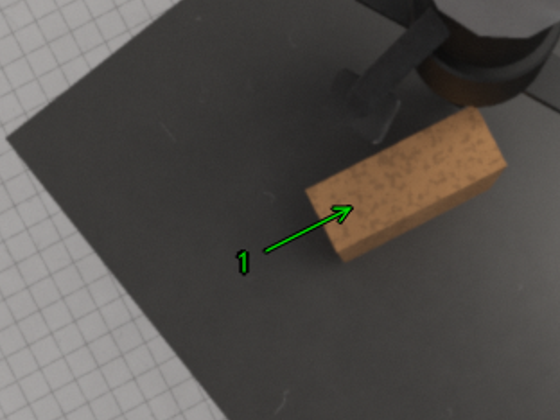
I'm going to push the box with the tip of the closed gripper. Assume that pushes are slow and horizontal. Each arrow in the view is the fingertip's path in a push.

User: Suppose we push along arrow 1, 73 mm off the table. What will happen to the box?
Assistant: It slides along with almost no turn.
